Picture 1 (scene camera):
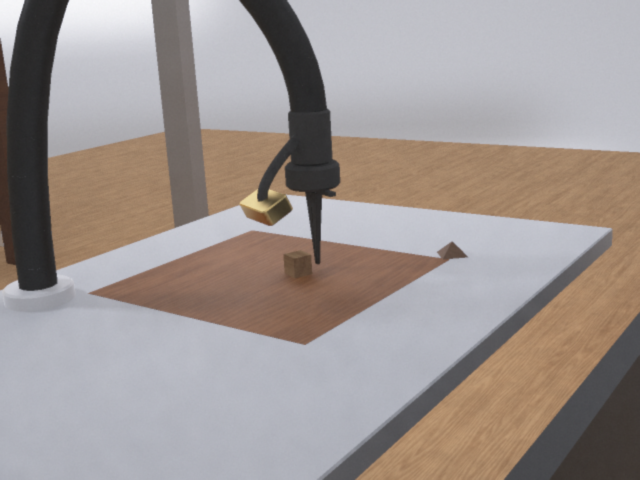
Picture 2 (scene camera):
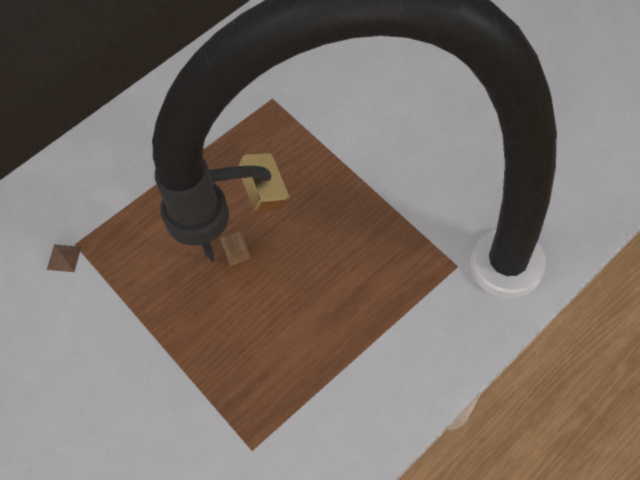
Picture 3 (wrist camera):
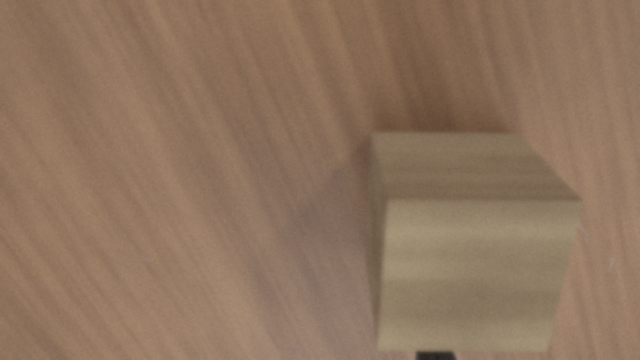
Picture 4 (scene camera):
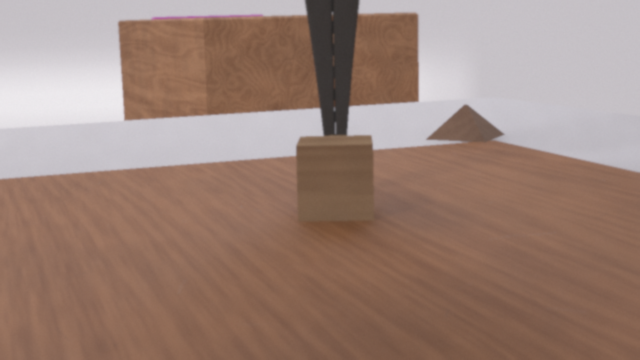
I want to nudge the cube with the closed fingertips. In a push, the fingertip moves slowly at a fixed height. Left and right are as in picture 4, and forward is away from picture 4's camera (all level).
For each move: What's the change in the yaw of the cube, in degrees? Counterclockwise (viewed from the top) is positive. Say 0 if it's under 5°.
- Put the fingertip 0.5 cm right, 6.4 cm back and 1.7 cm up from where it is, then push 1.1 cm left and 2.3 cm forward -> -10
